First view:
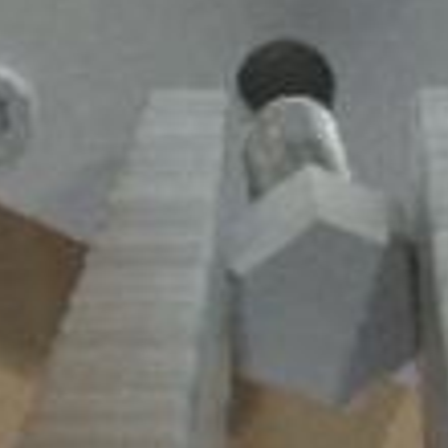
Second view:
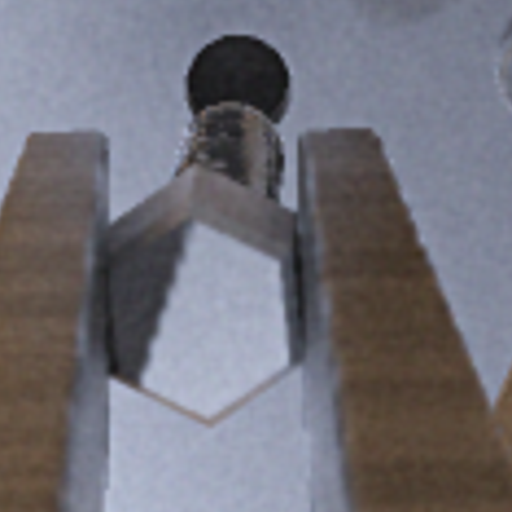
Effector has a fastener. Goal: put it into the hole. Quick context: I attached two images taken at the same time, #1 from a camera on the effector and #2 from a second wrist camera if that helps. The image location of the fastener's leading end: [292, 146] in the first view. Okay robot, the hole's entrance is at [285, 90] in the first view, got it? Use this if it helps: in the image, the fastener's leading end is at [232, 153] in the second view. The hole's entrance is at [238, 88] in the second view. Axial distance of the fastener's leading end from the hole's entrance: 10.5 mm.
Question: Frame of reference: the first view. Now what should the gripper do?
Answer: Swing the fastener's rear end 4.9 degrees left, pivoting on its tip. Move the fastener 1 mm left. Then guide it straight in.
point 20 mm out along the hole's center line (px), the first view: [281, 215]
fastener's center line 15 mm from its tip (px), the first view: [315, 249]
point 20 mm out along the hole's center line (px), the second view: [245, 208]
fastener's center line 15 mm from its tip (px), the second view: [211, 255]
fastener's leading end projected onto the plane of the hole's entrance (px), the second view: [229, 94]
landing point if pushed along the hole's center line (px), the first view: [293, 84]
